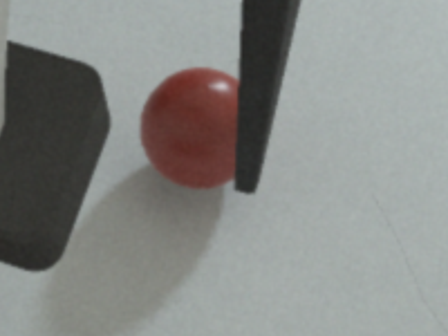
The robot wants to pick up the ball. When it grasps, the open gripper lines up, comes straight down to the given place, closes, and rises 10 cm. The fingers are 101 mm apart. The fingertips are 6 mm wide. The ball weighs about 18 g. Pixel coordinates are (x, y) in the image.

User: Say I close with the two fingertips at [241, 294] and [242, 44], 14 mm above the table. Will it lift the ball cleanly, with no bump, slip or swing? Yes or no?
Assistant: No
